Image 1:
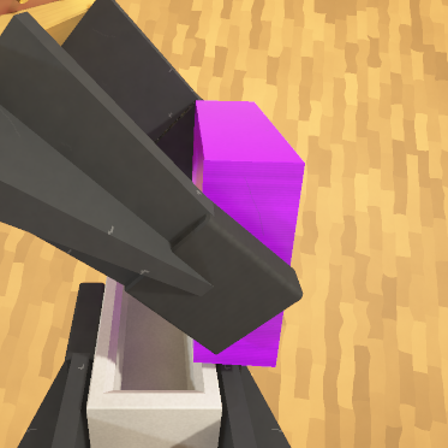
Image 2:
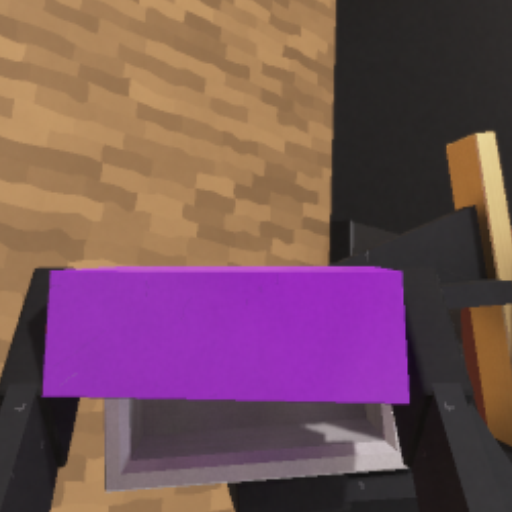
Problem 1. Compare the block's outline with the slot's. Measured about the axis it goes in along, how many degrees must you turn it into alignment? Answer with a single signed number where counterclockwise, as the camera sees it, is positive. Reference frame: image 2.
+4.0 degrees
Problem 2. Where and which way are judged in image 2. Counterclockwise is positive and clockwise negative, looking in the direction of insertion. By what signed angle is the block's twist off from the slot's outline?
-4.0°
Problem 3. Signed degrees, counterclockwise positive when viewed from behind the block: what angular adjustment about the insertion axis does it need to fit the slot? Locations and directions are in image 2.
+4.0
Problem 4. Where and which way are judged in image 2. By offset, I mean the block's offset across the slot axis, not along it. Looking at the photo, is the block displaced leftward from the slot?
Yes
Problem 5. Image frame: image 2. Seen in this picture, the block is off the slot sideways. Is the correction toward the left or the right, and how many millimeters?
Toward the right, 1 mm
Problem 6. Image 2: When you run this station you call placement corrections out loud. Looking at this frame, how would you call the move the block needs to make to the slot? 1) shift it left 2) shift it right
2
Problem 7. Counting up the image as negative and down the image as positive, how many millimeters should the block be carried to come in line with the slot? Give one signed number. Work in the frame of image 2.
+21 mm
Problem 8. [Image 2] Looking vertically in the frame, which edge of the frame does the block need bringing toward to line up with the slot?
The bottom edge
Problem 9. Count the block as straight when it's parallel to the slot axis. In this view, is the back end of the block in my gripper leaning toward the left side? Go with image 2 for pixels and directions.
Yes
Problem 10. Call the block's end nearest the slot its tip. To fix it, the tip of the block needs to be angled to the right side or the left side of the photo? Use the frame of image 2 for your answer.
It needs to be angled to the left side.
